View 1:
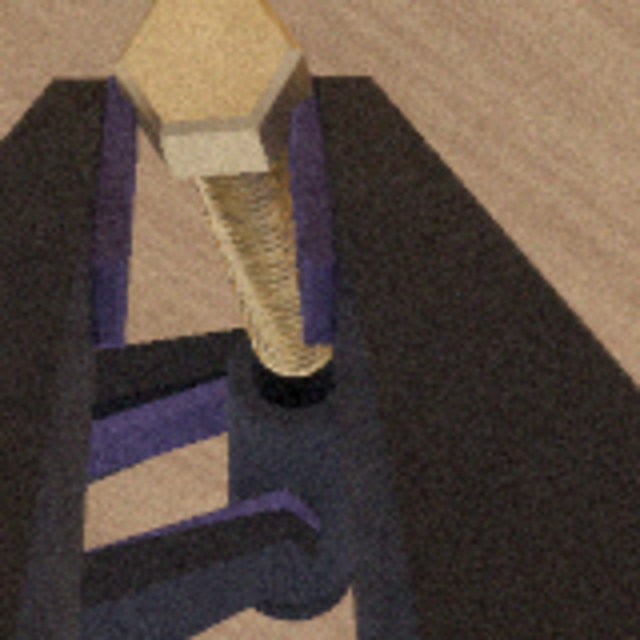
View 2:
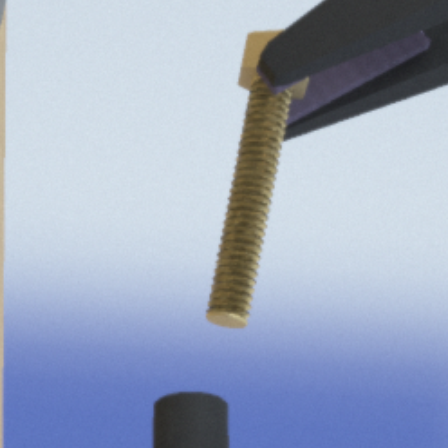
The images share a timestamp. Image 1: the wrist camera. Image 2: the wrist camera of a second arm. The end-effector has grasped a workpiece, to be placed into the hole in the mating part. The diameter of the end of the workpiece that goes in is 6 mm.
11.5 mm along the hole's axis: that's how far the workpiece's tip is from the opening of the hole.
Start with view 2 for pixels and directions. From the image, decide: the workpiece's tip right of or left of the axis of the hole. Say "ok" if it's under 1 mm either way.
right

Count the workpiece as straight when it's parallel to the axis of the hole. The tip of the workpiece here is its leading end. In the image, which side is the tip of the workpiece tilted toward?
Left

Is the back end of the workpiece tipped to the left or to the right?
right

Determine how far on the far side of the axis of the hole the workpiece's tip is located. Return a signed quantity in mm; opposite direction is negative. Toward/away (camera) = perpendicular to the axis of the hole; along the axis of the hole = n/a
0

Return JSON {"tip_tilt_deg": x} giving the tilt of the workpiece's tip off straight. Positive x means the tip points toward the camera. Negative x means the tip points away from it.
{"tip_tilt_deg": -7}

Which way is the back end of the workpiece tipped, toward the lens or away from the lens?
Toward the lens
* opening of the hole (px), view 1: (294,371)
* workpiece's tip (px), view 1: (296,337)
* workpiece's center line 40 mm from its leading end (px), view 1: (205,53)
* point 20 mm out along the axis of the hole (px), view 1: (296,205)
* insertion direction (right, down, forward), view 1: [0.00, 0.65, 0.76]
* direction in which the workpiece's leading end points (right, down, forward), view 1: [0.13, 0.49, 0.86]
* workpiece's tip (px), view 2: (226,322)
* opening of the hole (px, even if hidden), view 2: (191,403)
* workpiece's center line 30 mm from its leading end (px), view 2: (266,112)
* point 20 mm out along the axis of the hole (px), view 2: (191,262)
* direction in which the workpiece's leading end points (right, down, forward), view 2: [-0.19, 0.97, -0.17]
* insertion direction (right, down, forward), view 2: [0.00, 0.96, -0.29]
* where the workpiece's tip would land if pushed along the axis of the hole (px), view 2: (227,404)
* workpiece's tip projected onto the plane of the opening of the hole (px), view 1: (295,428)

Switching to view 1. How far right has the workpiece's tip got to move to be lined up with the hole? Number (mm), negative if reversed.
0
